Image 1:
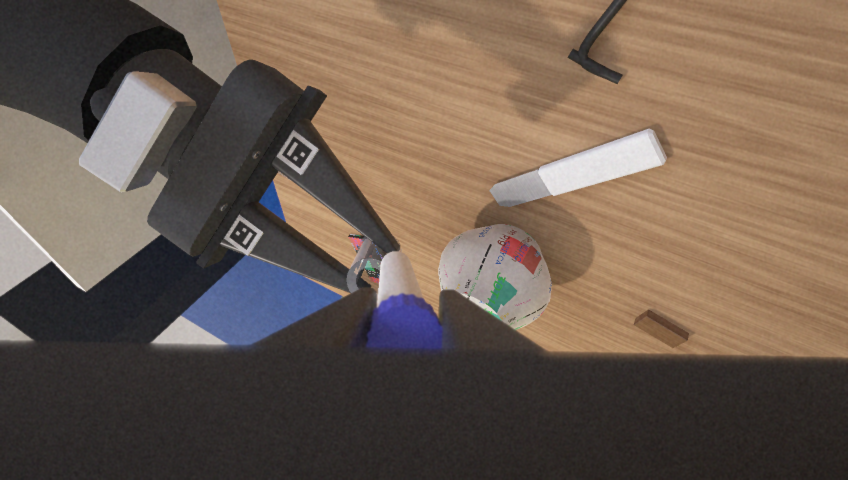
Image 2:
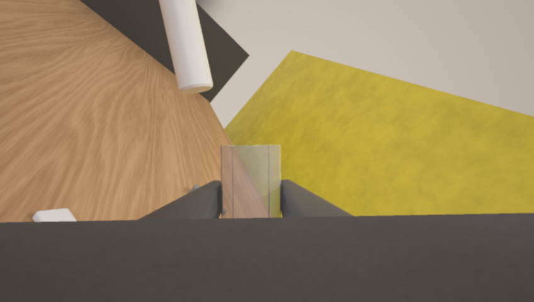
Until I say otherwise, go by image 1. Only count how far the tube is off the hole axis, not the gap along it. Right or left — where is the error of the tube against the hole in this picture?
Right
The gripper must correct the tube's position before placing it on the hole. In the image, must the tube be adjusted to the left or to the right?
To the left
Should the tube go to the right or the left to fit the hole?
It should go to the left.
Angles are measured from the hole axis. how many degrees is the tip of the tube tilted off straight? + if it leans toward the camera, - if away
-11°
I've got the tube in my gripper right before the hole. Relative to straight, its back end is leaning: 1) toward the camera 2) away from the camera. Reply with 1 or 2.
1
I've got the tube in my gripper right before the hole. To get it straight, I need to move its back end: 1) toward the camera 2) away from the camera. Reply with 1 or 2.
2
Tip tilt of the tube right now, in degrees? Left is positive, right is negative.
+2°
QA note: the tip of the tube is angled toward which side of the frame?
Left
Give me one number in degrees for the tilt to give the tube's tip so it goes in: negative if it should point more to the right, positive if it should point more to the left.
-2°
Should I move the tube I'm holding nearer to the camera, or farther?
I should move it farther.
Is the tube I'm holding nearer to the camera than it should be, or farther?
It's nearer than it should be.
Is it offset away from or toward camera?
Toward
